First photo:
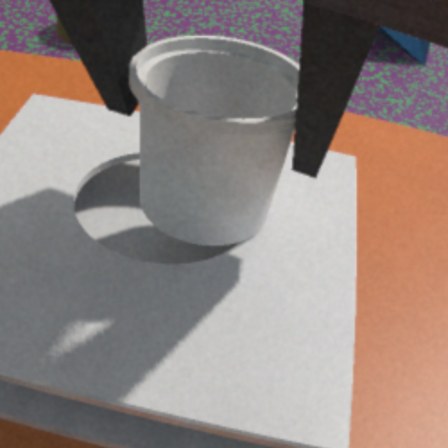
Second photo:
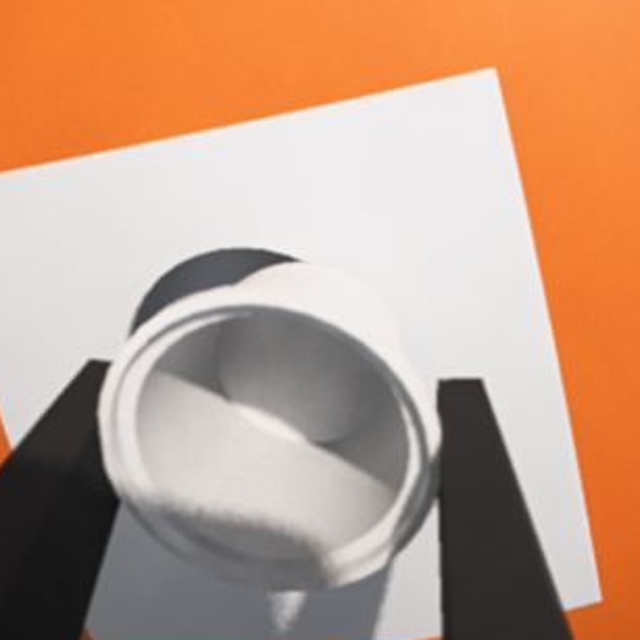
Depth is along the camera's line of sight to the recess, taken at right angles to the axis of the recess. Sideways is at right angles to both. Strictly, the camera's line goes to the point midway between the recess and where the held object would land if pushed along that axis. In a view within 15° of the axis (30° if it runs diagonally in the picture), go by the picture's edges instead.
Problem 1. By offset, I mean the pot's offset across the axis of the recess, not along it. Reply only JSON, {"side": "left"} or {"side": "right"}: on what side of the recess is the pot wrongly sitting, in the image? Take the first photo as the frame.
{"side": "right"}

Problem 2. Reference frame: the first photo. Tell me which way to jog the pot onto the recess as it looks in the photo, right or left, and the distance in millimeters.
Left, 7 millimeters

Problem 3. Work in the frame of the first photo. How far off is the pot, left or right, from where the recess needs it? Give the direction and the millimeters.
7 mm right
